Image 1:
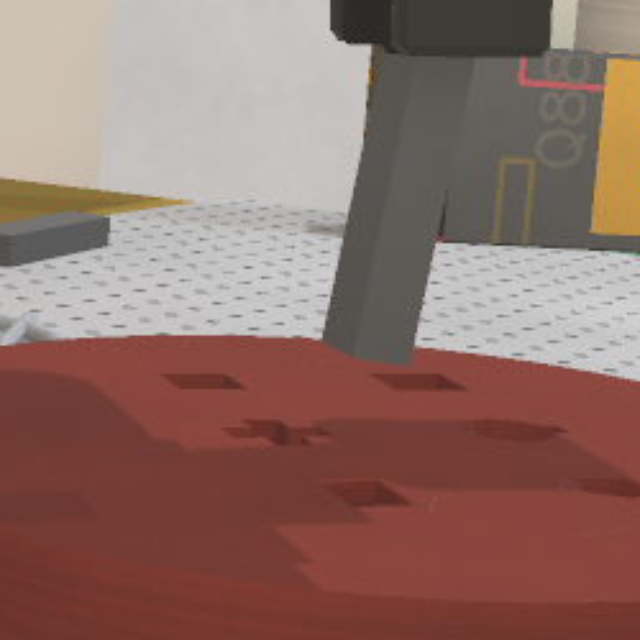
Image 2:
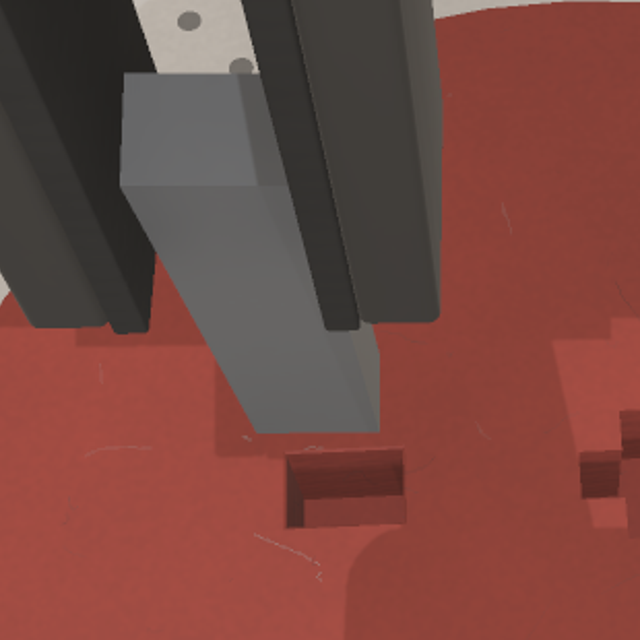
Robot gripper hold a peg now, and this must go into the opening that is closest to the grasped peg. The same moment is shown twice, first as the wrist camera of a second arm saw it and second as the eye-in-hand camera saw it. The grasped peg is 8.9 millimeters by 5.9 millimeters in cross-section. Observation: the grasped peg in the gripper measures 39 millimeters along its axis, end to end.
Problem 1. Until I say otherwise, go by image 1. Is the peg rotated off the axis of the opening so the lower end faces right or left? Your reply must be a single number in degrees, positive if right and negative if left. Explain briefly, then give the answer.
Lower end at (364,353)
20 mm back along its center line: (407,151)
If it were straight, that would be at (382,148)
The difference has a component of 25.6 px right
At about 10.43 px/mm, that's 25.6 / 10.43 = 2.5 mm
Its top leans asin(2.5 / 20) = 7° that way, so its lower end points left
Final answer: -7

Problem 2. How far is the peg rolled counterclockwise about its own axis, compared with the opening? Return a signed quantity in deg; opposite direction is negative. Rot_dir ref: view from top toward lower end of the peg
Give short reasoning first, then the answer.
Across its lower end, its midline runs from (336,349) to (392,358)
Matched to the opening, that would run from (337,349) to (392,358)
So it's rolled about 2° clockwise
Final answer: -2

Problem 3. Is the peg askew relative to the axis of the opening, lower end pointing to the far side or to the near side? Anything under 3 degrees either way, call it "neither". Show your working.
If it were straight, the peg would be seen about 79° from end-on
It's seen about 83° from end-on
Its top leans 83 - 79 = 4° to the far side, so its lower end points to the near side
Final answer: Near side

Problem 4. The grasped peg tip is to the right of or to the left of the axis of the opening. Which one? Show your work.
Lower end at (364,353), opening at (365,492)
Gap along the axis ≈ 13.8 mm
Pushed straight in, it lands at (352,492)
Its miss has a component of 12.2 px left
Scale that way ≈ 10.25 px/mm
Offset = 12.2 / 10.25 = 1.2 mm
Final answer: Left

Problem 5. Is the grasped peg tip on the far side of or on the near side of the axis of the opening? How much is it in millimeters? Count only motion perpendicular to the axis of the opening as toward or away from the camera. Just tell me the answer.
0.5 mm to the near side

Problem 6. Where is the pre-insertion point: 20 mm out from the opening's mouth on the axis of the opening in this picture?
(382,291)

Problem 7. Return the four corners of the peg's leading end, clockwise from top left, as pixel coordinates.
(321,341), (376,350), (409,367), (352,357)

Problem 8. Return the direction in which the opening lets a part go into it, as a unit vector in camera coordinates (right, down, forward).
[-0.09, 0.99, 0.13]

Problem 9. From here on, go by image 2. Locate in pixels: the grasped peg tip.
(318,394)

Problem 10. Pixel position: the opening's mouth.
(344,487)

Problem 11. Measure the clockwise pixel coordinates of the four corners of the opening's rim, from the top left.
(285,453), (402,447), (404,521), (285,527)

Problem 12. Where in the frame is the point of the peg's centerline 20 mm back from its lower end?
(275,283)

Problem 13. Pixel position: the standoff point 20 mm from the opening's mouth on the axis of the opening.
(305,369)

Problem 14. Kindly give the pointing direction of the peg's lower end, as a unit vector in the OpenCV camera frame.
[-0.04, 0.19, 0.98]

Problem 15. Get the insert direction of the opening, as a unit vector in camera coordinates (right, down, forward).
[-0.01, 0.32, 0.95]

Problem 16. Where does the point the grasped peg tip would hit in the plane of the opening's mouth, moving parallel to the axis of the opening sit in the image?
(344,472)
